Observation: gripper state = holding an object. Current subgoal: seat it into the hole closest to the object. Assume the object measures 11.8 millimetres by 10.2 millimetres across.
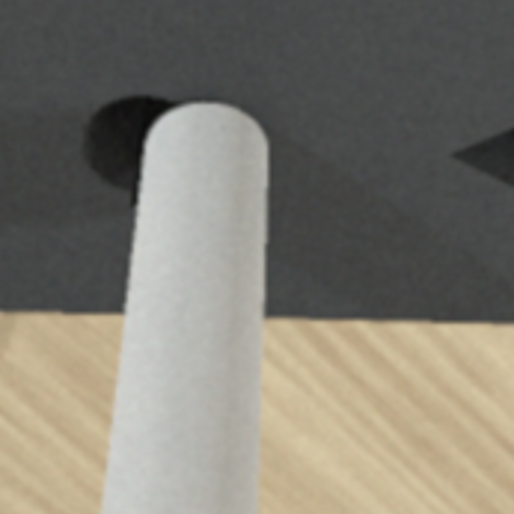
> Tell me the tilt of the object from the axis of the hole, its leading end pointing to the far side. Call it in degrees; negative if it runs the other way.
0.4

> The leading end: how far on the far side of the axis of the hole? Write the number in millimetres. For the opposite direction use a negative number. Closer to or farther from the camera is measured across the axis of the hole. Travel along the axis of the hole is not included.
-1

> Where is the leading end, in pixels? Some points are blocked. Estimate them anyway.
(207, 148)

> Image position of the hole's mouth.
(145, 147)

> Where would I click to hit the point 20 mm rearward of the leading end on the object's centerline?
(194, 324)

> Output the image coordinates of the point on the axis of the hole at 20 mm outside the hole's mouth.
(112, 323)

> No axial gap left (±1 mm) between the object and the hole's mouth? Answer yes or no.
yes

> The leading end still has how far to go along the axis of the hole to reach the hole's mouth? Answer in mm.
0 mm

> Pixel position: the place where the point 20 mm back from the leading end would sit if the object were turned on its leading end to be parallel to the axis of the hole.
(183, 325)

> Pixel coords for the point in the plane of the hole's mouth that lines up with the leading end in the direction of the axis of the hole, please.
(207, 145)
